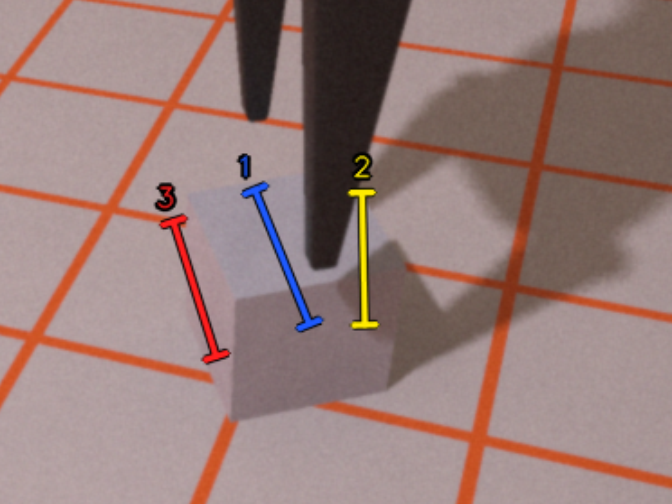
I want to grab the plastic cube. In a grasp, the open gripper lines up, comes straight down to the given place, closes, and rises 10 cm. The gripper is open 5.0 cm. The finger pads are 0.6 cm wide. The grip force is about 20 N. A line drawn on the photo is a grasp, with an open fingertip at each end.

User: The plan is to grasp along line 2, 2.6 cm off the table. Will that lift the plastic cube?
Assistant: No.
